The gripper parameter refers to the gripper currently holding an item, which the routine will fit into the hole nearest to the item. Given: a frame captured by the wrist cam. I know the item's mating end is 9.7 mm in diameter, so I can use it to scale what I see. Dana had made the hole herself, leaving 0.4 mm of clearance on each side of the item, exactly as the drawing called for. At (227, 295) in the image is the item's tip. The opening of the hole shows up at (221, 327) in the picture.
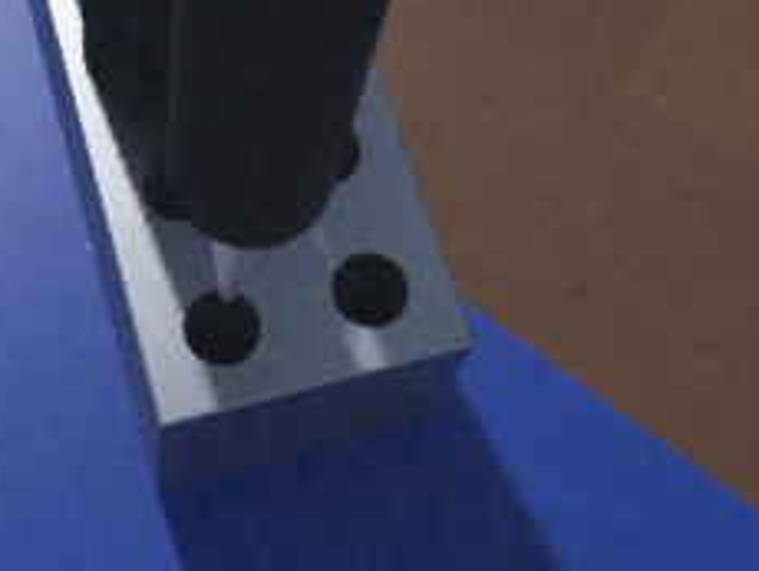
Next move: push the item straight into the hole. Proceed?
Yes. It's lined up and straight, so guide it straight in.
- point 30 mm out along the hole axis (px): (234, 255)
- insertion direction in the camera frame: [-0.01, 0.45, 0.89]
